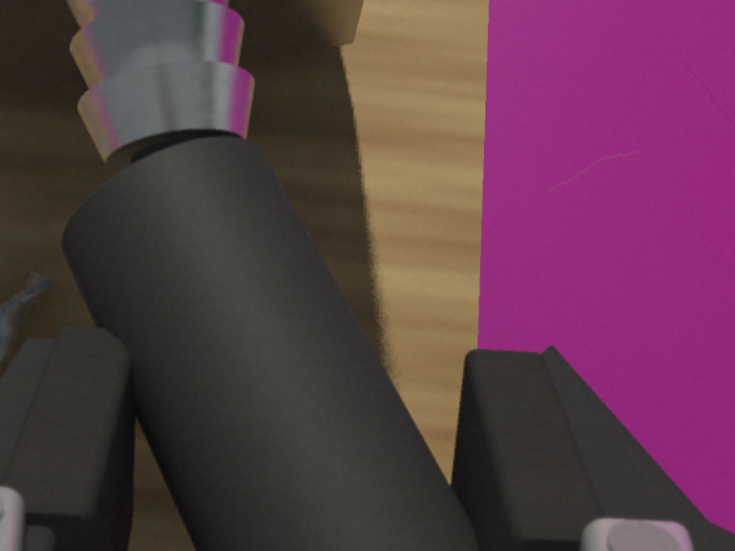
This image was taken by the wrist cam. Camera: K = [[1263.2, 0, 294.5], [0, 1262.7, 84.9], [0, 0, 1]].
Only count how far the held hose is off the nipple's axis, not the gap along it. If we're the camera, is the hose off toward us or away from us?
away from us

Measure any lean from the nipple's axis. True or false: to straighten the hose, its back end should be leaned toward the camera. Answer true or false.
false

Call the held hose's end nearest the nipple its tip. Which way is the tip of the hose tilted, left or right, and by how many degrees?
Left, 16 degrees

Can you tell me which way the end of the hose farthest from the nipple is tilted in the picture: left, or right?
Right

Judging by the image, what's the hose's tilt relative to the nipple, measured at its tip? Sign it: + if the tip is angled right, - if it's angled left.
-16°

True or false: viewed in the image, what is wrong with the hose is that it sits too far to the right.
False
